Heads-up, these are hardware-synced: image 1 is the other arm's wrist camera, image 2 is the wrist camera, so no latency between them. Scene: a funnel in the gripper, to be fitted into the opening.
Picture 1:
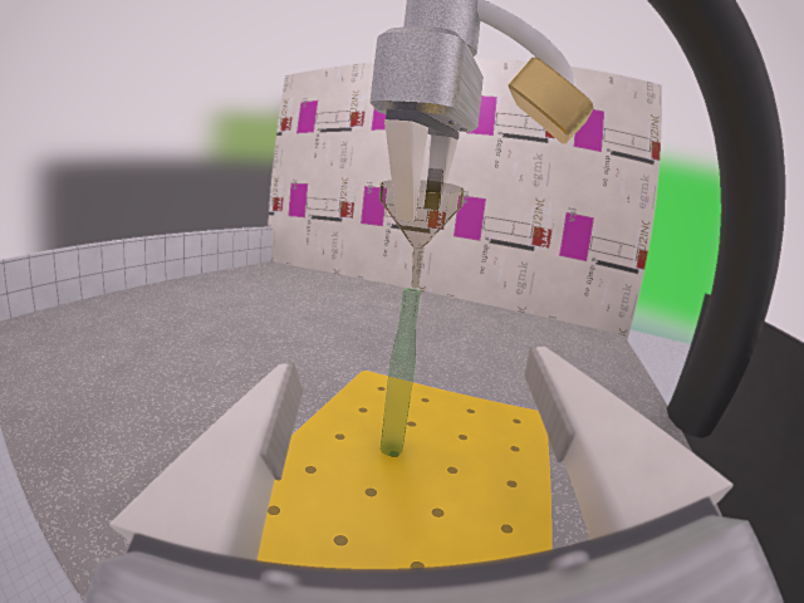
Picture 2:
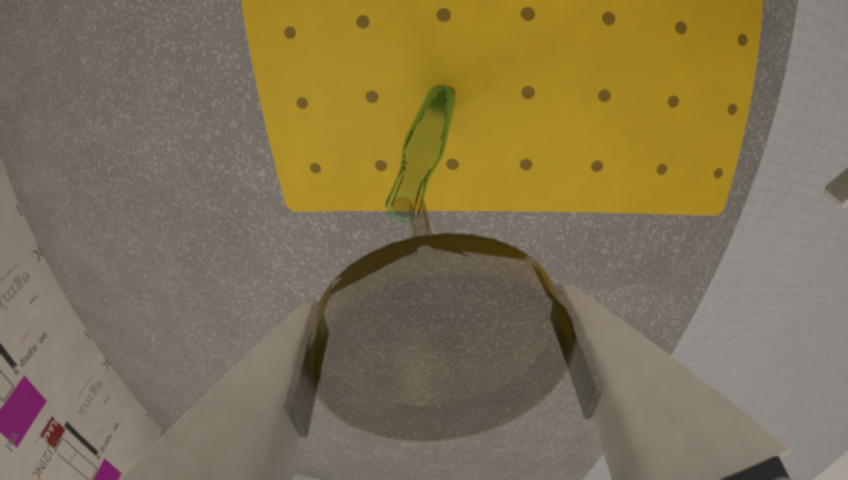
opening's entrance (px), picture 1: (411, 290)
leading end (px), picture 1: (415, 286)
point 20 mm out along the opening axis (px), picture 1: (415, 261)
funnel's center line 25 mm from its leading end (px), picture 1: (417, 251)
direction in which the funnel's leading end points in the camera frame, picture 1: [-0.05, 0.88, 0.48]
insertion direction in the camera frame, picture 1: [-0.11, 0.95, 0.28]
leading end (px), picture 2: (417, 203)
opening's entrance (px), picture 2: (402, 207)
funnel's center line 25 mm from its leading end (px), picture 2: (424, 247)
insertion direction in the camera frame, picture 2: [0.13, -0.57, 0.81]
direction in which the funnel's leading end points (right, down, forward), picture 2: [-0.09, -0.55, 0.83]
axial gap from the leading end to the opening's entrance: 4.2 mm
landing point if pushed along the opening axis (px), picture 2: (418, 197)
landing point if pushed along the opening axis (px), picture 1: (414, 292)
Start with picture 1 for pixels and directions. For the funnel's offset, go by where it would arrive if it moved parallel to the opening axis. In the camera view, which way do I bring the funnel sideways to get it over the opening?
To the left
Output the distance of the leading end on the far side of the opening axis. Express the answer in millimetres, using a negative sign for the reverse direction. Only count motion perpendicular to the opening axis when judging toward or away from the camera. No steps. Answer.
-6.5
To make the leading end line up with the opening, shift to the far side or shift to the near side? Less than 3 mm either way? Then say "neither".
far side
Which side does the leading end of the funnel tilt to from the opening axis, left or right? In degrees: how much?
3° right
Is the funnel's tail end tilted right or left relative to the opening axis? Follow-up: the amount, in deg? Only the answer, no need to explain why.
3° left
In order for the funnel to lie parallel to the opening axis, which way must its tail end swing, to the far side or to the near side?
far side
